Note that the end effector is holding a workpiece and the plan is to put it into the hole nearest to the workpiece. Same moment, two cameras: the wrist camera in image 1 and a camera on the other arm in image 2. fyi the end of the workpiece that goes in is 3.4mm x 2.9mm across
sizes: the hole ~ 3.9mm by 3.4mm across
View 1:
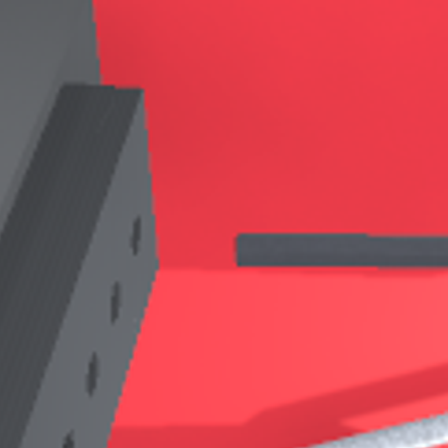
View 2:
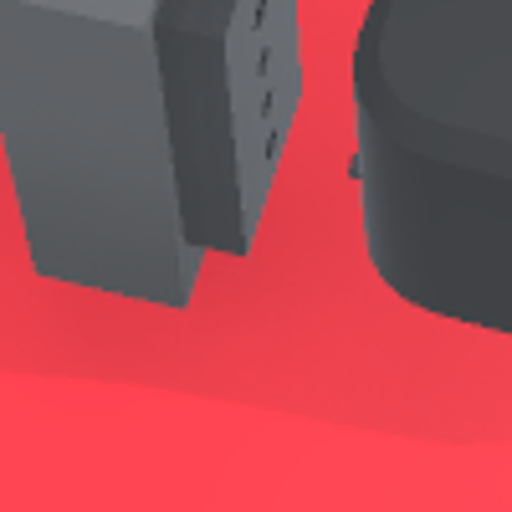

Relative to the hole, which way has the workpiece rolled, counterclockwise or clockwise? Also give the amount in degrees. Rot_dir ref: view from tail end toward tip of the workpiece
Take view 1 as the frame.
Can't tell exactly from this view: somewhere between 32° clockwise and 11° counterclockwise. A closer look or another angle would help.

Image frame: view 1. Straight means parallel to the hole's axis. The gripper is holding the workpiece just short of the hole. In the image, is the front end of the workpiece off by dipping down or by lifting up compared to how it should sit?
down

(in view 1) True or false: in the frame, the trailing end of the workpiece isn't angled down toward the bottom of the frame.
True
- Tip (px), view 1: (237, 249)
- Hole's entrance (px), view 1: (136, 235)
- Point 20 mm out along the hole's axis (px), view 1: (347, 248)
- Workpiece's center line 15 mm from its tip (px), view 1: (394, 251)
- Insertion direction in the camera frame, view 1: [-0.99, -0.07, -0.10]
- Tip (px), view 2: (351, 164)
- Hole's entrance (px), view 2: (270, 145)
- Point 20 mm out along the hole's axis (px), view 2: (441, 185)
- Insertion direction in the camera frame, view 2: [-0.97, -0.22, 0.10]
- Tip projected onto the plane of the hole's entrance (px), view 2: (269, 145)
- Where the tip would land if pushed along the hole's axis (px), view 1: (135, 242)

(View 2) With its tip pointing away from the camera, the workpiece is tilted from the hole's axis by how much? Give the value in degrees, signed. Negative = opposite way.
-2
